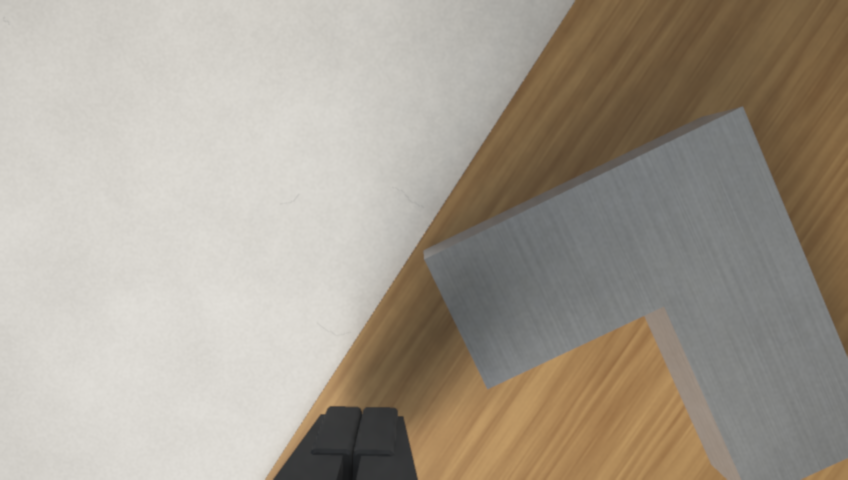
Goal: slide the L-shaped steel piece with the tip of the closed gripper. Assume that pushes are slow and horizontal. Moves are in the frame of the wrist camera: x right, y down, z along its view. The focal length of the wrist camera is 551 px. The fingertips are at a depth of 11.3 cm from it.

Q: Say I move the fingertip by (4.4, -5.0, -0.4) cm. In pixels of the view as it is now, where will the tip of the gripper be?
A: (583, 197)

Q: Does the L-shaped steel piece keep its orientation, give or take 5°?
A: No.
